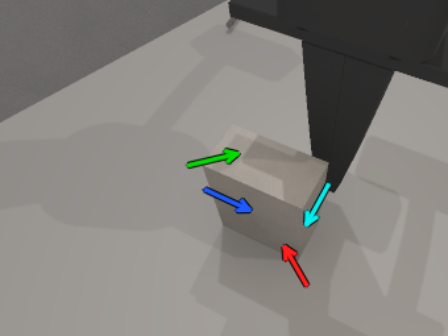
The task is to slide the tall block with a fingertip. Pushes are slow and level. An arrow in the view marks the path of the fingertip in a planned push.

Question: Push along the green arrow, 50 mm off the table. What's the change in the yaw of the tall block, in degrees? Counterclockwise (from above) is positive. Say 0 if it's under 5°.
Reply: -13
